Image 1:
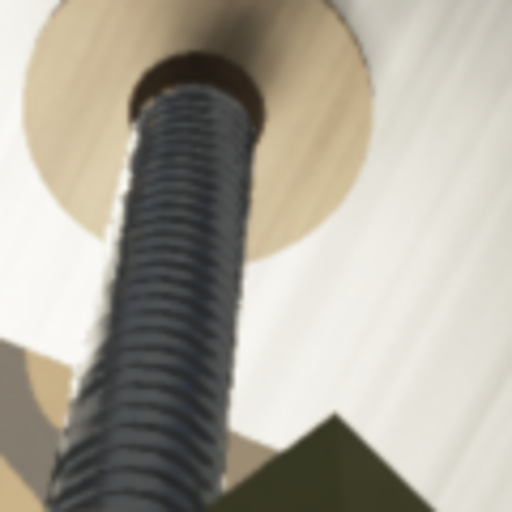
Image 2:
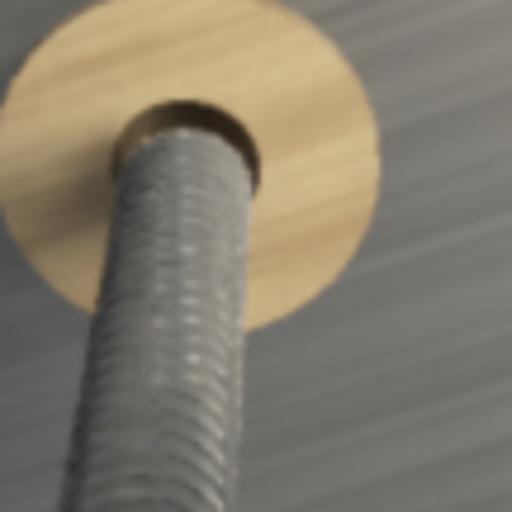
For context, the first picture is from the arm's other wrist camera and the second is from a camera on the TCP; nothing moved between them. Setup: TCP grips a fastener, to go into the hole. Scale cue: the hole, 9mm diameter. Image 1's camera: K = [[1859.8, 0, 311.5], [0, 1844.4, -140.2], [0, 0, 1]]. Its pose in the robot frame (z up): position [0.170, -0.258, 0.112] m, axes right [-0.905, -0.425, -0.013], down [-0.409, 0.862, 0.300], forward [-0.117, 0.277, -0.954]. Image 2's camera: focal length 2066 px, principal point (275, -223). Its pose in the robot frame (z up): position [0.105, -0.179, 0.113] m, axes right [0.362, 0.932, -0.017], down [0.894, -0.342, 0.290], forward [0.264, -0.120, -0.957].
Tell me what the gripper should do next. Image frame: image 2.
It's lined up and straight, so push it straight in.
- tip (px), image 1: (195, 138)
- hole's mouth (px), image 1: (196, 114)
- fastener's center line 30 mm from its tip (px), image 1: (150, 412)
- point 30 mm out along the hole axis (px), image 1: (153, 373)
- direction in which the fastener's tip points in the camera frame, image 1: [0.01, -0.30, 0.95]
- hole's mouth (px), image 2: (185, 168)
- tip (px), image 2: (185, 186)
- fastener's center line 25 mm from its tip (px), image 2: (154, 444)
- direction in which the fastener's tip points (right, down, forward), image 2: [0.02, -0.29, 0.96]
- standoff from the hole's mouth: 2.8 mm
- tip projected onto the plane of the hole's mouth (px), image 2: (187, 163)
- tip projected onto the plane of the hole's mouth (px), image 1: (198, 118)
